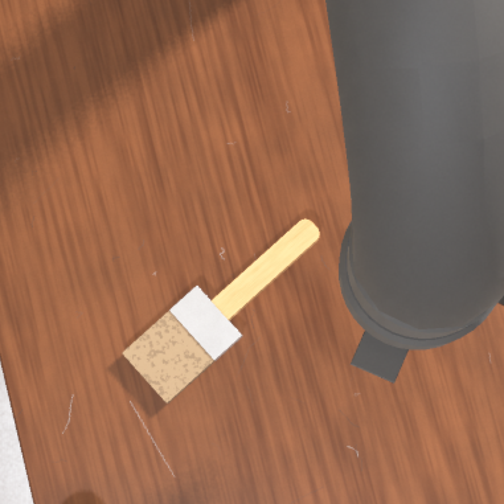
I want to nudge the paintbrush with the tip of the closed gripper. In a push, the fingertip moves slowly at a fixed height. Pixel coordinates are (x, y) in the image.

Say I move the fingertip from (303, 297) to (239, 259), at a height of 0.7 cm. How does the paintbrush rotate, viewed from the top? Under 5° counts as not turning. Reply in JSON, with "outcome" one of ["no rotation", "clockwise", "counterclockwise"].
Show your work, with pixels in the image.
In the image, it goes mostly left.
The center of mass is at (214, 316).
The push's line passes above the center of mass.
Pushing left, above the center of mass, turns it counterclockwise.
Answer: {"outcome": "counterclockwise"}
